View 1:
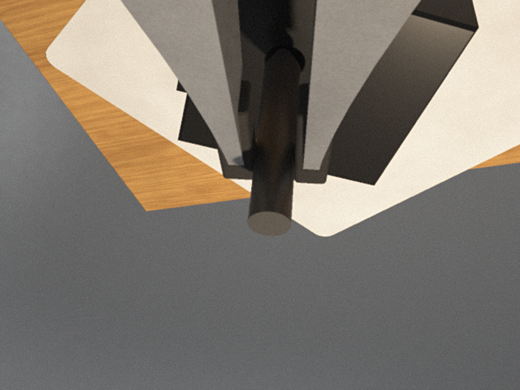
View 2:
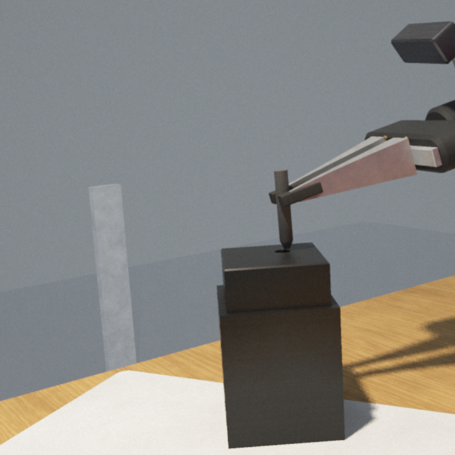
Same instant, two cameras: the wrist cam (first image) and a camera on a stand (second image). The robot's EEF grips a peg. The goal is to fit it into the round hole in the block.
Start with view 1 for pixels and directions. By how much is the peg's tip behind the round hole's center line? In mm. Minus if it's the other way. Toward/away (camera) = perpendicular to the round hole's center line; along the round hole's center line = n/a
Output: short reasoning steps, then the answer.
View 1: tip at (283, 54), round hole at (284, 62)
View 2: tip at (287, 248), round hole at (282, 251)
Let g be the gap along the axis, d the offset away from view 1's camera, and s the offset to the right in view 1
s ≈ -0.7 mm
In view 1 it looks -2.3 mm out along the axis: 0.63 g + 0.78 d = -2.3
In view 2 it looks 2.1 mm out along the axis: 0.98 g - 0.06 d - 0.2 s = 2.1
Solving: g = 1.7 mm, d = -4.3 mm
Answer: -4.3
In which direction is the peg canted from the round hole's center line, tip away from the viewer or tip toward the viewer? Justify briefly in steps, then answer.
Tip at (283, 54)
50 mm back along its center line: (273, 179)
If it were straight, that would be at (271, 174)
The difference has a component of 4.5 px away from the viewer
At about 2.42 px/mm, that's 4.5 / 2.42 = 1.9 mm
Its tail end leans asin(1.9 / 50) = 2° that way, so its tip points toward the viewer
Answer: Toward
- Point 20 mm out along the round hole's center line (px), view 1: (280, 104)
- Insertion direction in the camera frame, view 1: [0.09, -0.78, 0.61]
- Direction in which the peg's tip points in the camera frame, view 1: [0.08, -0.81, 0.58]
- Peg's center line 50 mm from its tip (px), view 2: (282, 187)
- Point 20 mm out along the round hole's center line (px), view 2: (281, 227)
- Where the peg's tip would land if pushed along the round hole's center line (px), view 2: (287, 250)
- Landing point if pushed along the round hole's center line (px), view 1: (283, 51)
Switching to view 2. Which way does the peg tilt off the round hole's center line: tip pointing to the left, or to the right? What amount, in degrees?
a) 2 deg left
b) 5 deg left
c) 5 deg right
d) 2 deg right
d
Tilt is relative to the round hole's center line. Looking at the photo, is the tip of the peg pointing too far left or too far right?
It's pointing too far right.
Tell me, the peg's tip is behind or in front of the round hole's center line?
Behind
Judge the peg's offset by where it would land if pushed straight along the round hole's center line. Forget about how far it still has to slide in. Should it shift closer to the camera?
Yes
